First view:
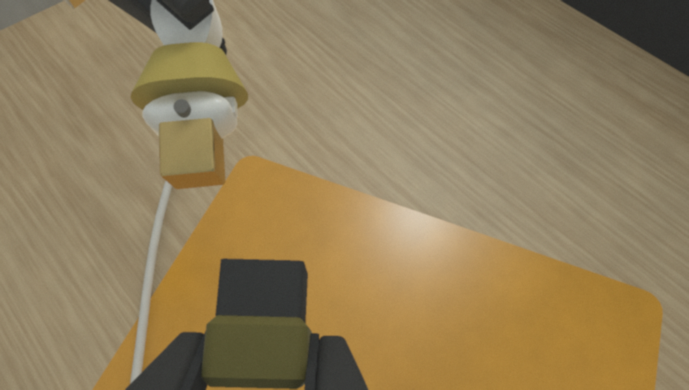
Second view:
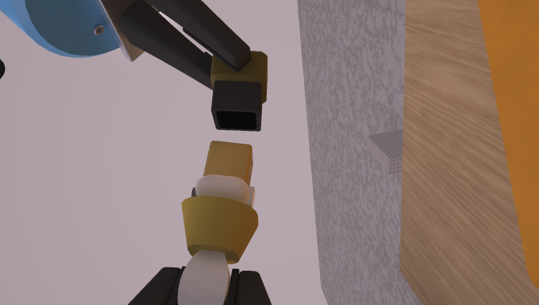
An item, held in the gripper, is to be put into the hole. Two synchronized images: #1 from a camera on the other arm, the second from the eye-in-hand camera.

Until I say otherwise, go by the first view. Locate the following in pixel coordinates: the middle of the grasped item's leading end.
(194, 180)
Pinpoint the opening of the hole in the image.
(267, 267)
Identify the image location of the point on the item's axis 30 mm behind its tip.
(189, 60)
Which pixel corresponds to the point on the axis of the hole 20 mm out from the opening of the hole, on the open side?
(273, 178)
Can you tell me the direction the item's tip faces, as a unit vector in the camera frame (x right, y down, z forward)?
[0.10, 0.97, -0.24]
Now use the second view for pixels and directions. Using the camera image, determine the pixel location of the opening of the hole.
(237, 120)
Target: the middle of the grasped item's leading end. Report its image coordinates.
(232, 152)
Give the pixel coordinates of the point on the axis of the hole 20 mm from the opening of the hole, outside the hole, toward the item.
(232, 173)
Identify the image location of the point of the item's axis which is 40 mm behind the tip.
(207, 290)
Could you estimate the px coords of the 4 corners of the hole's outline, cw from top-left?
(215, 110), (255, 112), (256, 129), (219, 128)
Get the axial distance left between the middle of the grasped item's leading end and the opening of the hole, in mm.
20 mm
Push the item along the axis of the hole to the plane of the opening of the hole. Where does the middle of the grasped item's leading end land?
(237, 94)
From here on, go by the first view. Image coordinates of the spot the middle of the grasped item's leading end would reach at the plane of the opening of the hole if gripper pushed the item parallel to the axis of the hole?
(184, 266)
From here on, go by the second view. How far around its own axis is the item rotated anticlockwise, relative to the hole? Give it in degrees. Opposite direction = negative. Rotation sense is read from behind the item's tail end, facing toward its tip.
0
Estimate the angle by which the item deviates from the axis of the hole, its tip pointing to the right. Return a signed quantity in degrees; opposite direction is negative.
5
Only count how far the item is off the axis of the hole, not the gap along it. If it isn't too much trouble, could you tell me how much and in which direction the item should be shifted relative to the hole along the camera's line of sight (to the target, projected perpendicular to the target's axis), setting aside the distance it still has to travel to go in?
18 mm away from the camera
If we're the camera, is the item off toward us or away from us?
toward us
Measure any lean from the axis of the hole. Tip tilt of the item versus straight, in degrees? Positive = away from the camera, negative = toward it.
+7°
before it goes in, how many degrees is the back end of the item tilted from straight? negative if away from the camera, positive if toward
+7°
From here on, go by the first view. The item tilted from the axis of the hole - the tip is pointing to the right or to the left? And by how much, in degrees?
Right, 8°
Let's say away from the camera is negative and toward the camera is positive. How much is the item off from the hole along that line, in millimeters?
-5 mm
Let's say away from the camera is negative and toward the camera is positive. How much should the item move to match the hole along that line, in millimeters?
+5 mm
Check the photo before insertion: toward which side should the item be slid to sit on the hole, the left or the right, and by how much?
The right, 17 mm
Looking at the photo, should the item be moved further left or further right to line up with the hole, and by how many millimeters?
Further right, 17 mm
